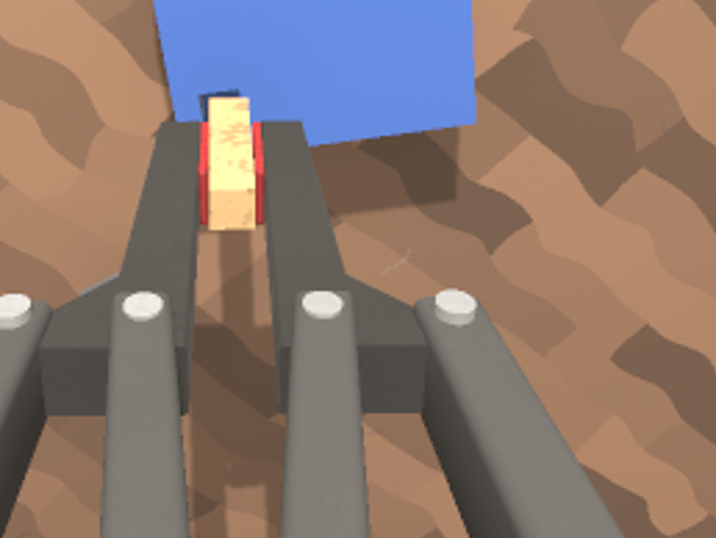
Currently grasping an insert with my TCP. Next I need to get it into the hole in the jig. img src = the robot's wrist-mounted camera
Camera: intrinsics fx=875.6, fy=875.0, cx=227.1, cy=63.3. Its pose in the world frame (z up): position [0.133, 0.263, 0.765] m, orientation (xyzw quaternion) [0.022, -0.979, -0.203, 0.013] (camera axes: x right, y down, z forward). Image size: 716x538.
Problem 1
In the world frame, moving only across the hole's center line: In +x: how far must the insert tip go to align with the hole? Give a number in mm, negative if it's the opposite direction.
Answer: 1.4
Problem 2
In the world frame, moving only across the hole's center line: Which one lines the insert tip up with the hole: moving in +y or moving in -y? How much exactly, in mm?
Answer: 1.9 mm +y
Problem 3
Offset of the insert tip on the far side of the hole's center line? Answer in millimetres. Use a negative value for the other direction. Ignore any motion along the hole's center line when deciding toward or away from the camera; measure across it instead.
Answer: -1.8
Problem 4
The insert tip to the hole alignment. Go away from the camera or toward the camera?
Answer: away
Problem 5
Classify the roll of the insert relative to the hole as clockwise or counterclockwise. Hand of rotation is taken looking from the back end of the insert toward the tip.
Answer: clockwise
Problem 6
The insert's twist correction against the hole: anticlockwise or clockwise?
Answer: The twist correction is anticlockwise.
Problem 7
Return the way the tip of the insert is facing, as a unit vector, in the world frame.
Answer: [0.00, 0.02, -1.00]
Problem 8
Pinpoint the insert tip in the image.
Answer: (229, 115)
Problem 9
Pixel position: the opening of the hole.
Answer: (221, 110)
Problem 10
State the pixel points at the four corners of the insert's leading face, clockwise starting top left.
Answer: (210, 98), (248, 98), (248, 132), (210, 132)
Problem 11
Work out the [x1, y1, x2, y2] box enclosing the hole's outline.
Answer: [198, 89, 244, 131]
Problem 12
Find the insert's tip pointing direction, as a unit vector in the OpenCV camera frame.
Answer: [-0.01, -0.38, 0.93]
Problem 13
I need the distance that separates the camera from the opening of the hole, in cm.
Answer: 17.7 cm
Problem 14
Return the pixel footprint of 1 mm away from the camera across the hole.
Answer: 4.4
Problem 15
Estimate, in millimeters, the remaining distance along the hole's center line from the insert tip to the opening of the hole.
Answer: 6.0 mm
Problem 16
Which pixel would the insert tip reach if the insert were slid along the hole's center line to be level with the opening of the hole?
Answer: (228, 102)
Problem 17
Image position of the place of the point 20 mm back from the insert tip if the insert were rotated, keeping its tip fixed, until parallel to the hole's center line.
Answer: (231, 167)
